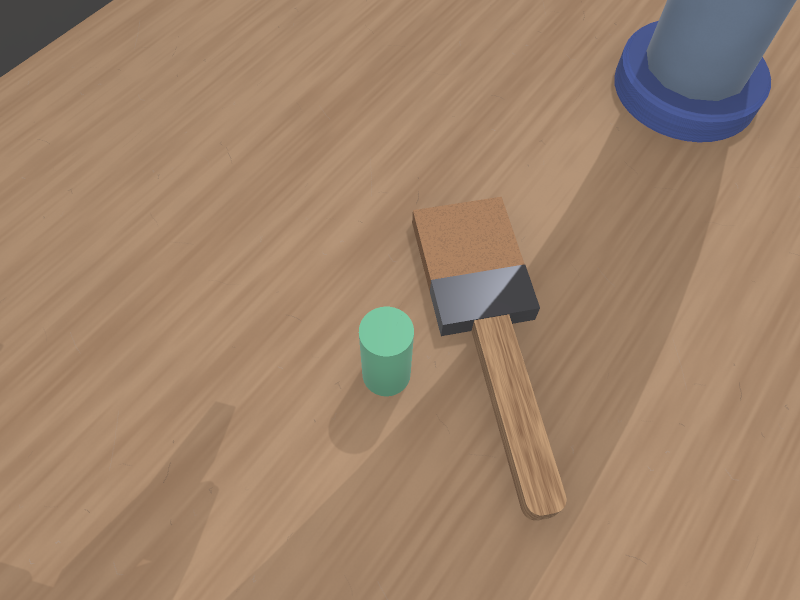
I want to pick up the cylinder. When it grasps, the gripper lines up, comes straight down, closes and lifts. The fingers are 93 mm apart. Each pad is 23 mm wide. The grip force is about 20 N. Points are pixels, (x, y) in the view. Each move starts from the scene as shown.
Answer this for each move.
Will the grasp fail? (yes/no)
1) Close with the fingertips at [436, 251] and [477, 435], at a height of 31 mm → yes
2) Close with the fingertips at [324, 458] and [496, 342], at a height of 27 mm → yes
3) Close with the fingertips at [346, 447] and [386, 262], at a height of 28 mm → no
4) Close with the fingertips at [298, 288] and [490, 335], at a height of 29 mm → yes
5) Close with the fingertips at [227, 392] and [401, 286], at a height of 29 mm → yes
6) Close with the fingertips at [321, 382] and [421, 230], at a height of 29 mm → yes
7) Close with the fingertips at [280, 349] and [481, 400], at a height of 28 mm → no
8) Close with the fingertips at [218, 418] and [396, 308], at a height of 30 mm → yes
